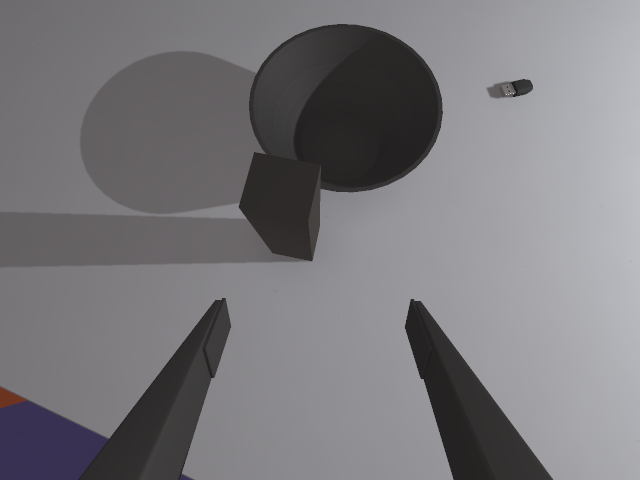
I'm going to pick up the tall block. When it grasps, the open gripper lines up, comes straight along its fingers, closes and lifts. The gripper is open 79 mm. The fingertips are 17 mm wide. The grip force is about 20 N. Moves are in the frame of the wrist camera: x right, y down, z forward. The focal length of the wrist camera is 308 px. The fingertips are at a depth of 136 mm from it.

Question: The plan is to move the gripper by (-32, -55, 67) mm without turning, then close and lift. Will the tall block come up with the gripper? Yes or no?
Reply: Yes
